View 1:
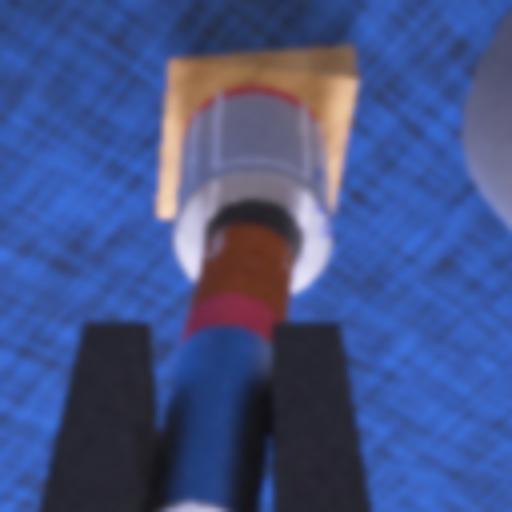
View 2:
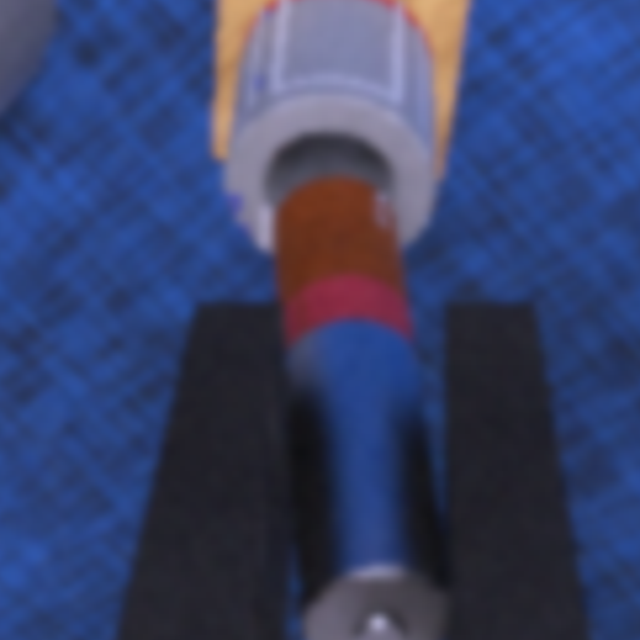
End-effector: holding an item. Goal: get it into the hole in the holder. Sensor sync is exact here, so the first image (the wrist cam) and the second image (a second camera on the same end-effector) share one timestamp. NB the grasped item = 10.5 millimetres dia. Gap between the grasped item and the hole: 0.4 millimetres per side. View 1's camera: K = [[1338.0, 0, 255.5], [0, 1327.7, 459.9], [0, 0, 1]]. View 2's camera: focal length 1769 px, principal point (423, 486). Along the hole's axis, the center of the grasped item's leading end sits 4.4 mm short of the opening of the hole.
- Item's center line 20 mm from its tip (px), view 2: (351, 384)
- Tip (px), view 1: (248, 261)
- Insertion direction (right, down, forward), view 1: [0.00, -0.71, 0.71]
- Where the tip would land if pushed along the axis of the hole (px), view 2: (335, 193)

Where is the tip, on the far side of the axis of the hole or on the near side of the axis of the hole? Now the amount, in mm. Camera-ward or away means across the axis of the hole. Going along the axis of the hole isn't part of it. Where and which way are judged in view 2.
0.4 mm to the far side
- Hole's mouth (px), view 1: (253, 241)
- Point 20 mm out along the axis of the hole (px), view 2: (320, 338)

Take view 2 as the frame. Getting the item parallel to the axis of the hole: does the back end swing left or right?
Left

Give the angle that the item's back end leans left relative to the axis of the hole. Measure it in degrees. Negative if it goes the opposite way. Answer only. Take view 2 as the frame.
-6
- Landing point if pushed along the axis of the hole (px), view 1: (248, 238)

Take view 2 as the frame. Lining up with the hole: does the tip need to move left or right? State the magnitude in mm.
0.5 mm left

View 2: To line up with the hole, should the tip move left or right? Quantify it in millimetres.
0.5 mm left
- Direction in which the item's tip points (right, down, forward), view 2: [-0.10, -0.72, 0.69]
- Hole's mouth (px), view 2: (330, 188)
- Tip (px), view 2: (334, 223)

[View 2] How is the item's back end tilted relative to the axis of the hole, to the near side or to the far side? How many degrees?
1° to the far side
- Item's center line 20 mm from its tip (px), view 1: (227, 375)
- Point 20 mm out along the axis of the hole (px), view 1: (252, 354)

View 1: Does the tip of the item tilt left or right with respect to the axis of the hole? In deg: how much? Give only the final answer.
6° right

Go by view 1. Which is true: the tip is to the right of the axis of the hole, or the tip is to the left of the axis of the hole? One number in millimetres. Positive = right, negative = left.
-0.5
